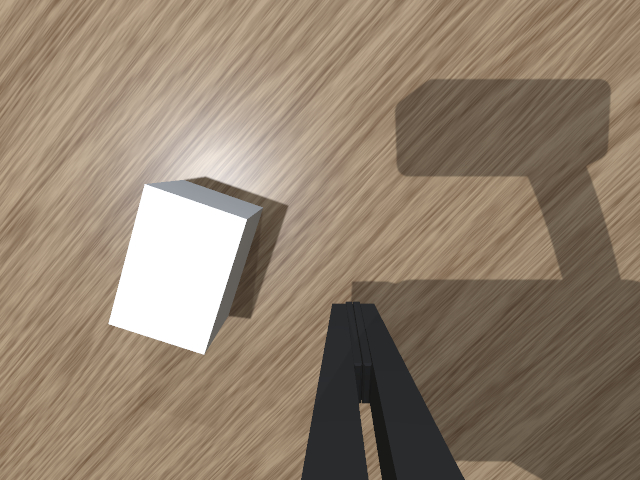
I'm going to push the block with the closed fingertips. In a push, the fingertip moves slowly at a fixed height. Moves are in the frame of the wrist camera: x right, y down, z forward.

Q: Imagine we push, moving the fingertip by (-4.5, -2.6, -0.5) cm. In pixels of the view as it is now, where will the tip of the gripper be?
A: (212, 238)

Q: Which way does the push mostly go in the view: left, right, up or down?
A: left

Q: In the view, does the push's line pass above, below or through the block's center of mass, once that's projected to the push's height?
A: Above it

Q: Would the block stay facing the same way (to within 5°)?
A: No

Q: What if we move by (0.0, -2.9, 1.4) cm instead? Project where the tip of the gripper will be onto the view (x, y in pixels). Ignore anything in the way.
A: (349, 232)

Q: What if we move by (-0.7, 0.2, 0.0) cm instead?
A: (330, 322)

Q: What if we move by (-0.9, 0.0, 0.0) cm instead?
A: (326, 317)

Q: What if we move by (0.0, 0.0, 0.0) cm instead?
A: (352, 317)
